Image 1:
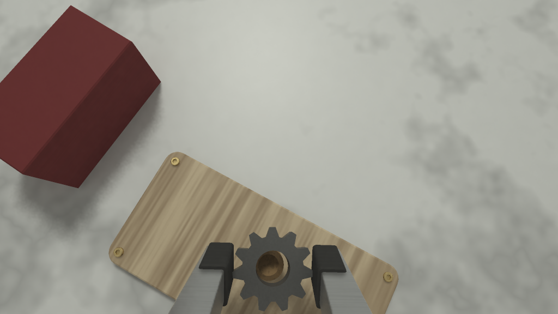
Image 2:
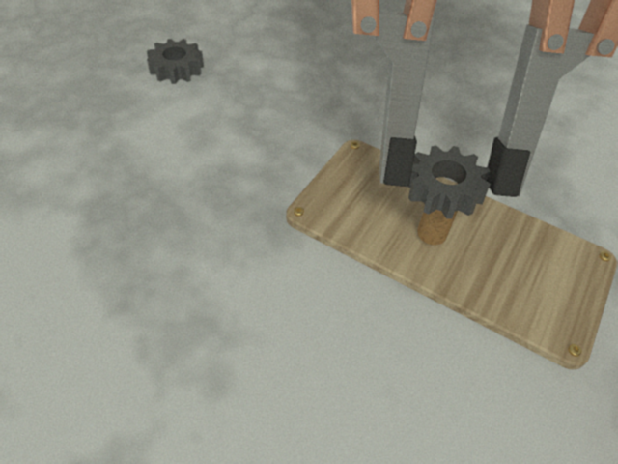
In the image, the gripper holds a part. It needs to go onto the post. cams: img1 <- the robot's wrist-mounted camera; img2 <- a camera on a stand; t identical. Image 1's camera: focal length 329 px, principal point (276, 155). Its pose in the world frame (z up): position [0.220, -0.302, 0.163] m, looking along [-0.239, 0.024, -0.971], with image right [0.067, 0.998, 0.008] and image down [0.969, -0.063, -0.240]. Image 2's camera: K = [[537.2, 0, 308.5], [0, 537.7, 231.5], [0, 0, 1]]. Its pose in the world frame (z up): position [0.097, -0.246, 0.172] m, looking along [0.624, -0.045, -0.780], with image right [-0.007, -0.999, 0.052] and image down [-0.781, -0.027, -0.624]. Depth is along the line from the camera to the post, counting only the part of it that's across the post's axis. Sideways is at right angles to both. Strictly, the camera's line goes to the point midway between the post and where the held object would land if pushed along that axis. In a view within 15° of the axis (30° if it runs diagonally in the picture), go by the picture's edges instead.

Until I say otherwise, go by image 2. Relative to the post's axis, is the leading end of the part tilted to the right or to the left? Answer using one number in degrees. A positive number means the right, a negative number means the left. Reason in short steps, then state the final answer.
Leading end at (444, 189)
10 mm back along its center line: (450, 169)
If it were straight, that would be at (451, 169)
The difference has a component of 1.5 px to the left
At about 2.92 px/mm, that's 1.5 / 2.92 = 0.5 mm
Its tail end leans asin(0.5 / 10) = 3° that way, so its leading end points to the right
Answer: +3
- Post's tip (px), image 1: (268, 265)
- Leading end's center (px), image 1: (271, 265)
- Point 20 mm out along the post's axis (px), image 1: (267, 270)
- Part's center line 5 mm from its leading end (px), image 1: (272, 267)
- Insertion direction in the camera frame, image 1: [-0.01, 0.24, 0.97]
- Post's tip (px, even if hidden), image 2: (447, 192)
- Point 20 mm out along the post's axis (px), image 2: (462, 151)
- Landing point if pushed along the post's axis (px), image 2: (443, 191)
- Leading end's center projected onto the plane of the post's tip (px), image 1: (271, 265)
